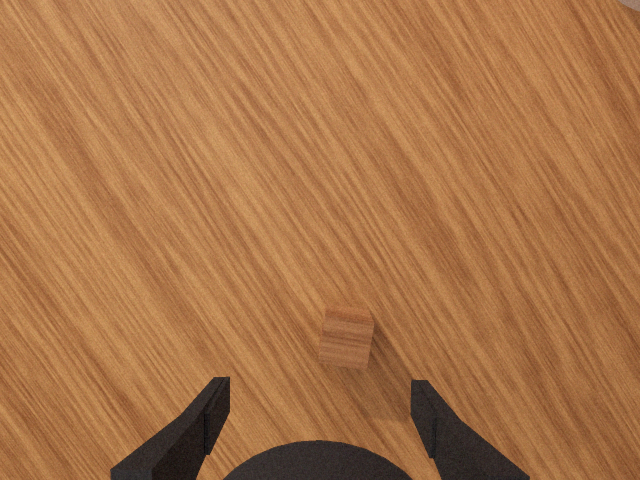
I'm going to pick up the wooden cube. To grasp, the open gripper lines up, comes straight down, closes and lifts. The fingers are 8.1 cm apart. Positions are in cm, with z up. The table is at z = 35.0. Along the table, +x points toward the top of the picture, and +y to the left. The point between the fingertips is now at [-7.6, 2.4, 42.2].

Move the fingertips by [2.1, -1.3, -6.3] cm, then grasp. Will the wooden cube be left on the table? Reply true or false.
false

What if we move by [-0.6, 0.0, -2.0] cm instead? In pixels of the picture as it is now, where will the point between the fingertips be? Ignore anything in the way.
[320, 387]

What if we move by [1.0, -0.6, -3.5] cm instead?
[331, 345]

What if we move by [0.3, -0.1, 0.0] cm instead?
[323, 388]

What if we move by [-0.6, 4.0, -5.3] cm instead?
[253, 360]
